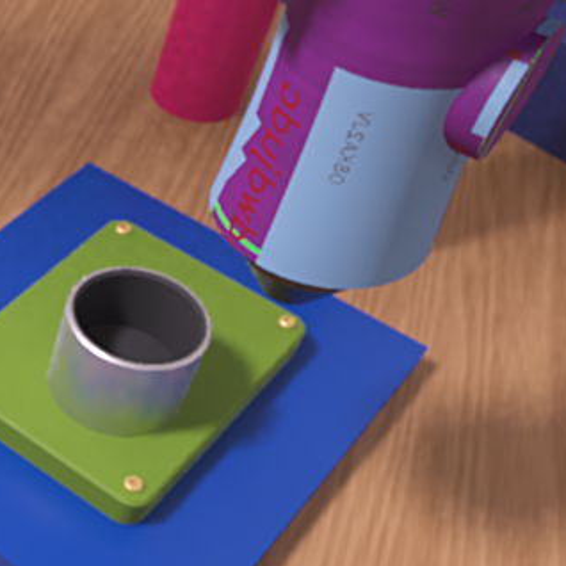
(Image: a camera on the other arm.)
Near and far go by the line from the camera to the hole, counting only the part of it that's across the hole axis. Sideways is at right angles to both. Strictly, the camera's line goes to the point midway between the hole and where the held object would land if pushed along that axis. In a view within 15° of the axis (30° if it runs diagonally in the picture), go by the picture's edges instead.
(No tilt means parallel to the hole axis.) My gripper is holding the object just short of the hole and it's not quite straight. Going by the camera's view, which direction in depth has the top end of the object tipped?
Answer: Toward the camera
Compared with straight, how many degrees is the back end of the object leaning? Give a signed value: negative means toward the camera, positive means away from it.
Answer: -2°
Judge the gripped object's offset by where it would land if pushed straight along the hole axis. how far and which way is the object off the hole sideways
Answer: 27 mm right
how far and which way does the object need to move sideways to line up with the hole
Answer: 27 mm left
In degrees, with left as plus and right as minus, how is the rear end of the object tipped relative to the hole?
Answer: +3°
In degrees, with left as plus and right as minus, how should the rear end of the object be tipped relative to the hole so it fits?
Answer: -3°
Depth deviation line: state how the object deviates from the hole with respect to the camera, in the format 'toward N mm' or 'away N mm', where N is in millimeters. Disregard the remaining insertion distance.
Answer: toward 12 mm
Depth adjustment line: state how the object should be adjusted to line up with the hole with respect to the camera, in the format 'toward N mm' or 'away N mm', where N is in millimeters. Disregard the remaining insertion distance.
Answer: away 12 mm
